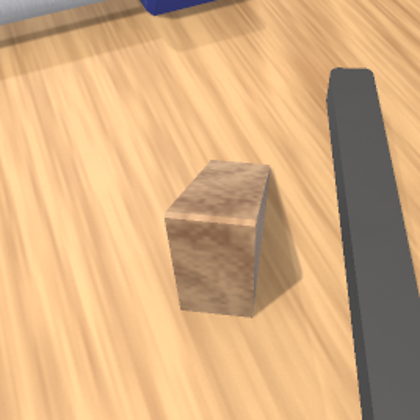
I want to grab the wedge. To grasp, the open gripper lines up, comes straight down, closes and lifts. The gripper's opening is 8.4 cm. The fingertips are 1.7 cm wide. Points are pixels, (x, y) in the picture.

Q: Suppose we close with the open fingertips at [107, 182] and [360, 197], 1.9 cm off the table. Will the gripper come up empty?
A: No.
